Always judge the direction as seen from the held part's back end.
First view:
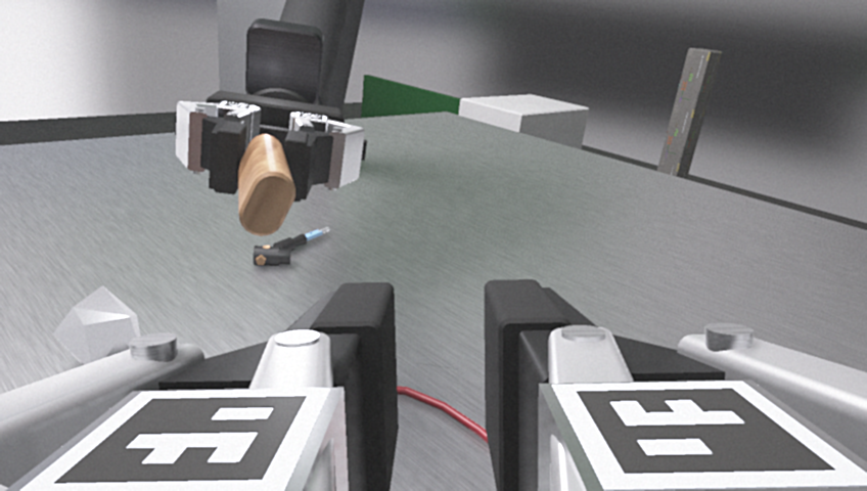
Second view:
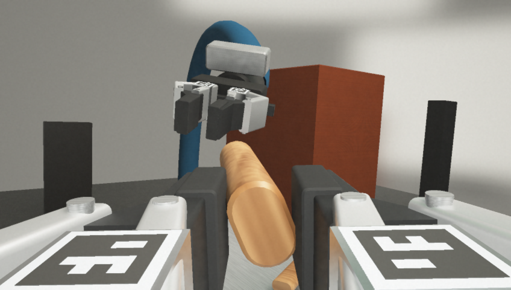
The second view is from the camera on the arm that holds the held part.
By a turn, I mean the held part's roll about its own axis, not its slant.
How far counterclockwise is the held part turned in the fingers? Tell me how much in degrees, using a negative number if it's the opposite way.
20
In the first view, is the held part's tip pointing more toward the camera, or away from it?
Toward
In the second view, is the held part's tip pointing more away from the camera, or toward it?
Away
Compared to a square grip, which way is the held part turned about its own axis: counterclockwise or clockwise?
Counterclockwise
